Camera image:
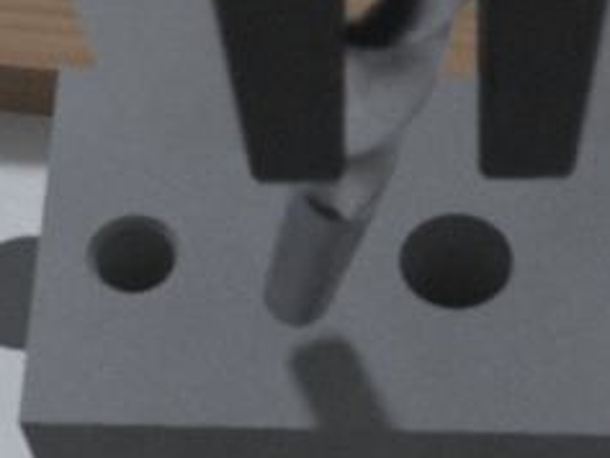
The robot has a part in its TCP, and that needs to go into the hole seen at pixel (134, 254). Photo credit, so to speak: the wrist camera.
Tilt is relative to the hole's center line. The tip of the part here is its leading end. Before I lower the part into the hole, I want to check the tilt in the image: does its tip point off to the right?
No
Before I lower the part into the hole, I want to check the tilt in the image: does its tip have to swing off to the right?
Yes
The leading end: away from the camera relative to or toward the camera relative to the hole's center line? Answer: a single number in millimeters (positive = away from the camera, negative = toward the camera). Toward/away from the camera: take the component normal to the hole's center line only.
-10
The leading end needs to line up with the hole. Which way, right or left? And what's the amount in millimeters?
16 mm left
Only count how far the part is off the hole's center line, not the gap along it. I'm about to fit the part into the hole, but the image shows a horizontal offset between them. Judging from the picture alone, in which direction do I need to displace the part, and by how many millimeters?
Left, 16 mm.
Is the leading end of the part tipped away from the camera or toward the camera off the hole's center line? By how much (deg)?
25° away
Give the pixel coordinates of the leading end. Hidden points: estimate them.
(296, 292)
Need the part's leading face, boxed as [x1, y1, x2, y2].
[268, 263, 324, 321]
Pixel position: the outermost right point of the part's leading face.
(324, 288)
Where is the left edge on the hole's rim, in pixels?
(93, 261)
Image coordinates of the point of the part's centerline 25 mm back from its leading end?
(323, 221)
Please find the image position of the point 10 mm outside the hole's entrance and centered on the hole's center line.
(117, 188)
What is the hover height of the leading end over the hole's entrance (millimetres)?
3
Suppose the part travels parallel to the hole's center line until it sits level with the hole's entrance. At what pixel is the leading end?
(298, 313)
